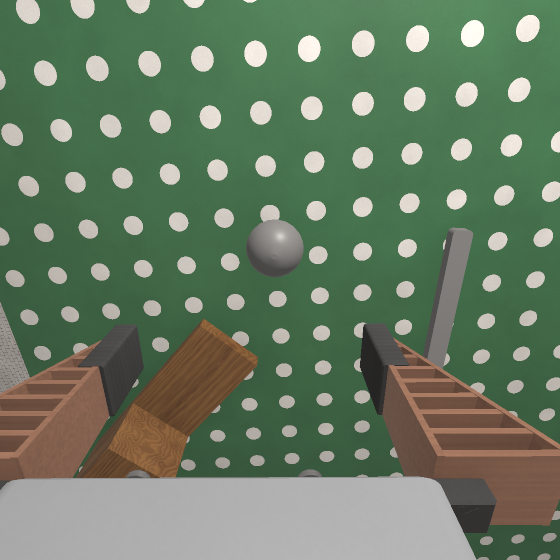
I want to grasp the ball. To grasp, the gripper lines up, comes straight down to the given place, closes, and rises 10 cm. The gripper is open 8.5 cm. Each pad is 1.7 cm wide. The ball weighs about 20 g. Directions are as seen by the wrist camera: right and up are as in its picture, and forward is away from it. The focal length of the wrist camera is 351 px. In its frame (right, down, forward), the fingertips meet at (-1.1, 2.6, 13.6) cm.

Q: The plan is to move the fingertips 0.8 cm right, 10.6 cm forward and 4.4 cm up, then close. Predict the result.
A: It's held firmly, and lifts cleanly.

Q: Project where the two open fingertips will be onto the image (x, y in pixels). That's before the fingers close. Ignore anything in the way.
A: (214, 253) and (337, 252)

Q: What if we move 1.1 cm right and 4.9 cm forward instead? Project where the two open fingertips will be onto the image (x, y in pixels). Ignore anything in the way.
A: (199, 329) and (361, 328)

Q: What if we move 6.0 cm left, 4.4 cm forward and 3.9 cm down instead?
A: (58, 406) and (224, 405)

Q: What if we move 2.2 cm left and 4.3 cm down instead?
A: (84, 458) and (304, 457)

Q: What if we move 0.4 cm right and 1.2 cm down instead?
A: (151, 379) and (371, 378)

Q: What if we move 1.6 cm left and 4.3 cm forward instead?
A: (142, 330) and (309, 330)

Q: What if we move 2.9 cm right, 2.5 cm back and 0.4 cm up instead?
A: (201, 351) and (472, 350)

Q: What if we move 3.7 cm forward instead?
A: (170, 332) and (343, 331)

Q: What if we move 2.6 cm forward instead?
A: (163, 336) and (348, 335)
